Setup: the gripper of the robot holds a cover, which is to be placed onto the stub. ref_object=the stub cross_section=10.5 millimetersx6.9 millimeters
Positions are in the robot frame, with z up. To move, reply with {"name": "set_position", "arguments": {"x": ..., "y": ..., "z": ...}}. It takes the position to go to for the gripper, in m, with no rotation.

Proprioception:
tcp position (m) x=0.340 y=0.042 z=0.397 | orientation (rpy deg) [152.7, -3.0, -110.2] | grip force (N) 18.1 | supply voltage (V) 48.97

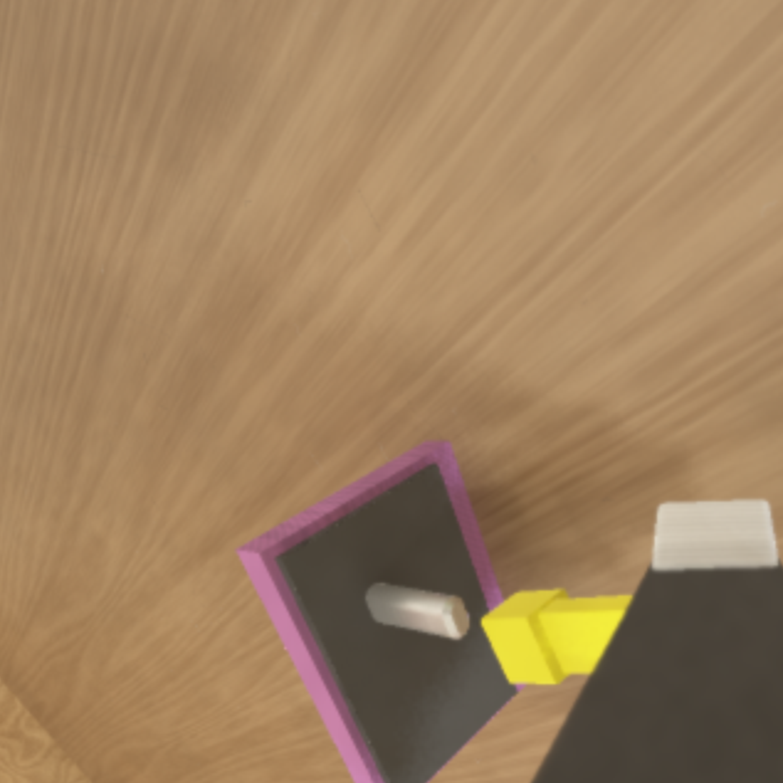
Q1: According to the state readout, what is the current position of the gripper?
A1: x=0.340 y=0.042 z=0.397
